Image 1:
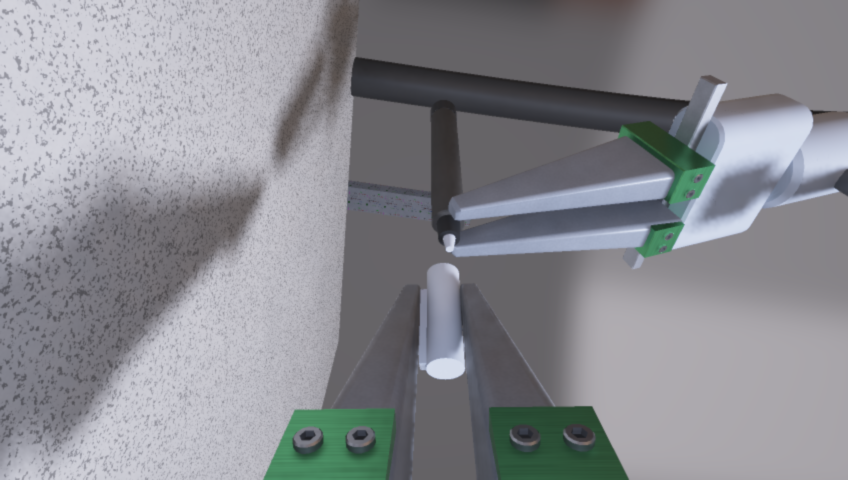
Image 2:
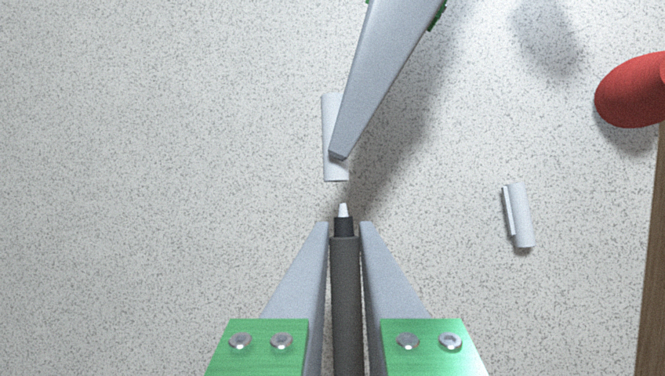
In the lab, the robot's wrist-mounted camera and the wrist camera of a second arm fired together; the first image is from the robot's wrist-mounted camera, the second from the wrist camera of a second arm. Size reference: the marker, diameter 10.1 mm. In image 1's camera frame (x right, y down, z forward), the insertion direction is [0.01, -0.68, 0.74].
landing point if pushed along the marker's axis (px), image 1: (442, 254)

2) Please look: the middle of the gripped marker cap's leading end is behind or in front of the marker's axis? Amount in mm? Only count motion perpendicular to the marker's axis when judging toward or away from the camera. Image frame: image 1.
3 mm behind

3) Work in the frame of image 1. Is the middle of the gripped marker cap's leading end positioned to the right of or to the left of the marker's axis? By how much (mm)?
3 mm left
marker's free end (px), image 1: (449, 249)
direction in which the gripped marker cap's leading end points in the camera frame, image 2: [0.04, 1.00, -0.04]
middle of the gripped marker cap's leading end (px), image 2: (336, 181)
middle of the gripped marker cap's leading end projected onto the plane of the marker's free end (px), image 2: (337, 203)

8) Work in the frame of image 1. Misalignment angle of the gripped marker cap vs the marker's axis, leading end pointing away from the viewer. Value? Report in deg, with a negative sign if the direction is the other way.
0

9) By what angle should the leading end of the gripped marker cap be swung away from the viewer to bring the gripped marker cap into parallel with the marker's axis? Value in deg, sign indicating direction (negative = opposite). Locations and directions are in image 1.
0
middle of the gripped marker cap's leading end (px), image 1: (442, 273)
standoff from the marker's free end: 11 mm
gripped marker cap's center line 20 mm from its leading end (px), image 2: (334, 140)
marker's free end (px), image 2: (342, 203)
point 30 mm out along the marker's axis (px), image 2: (340, 141)
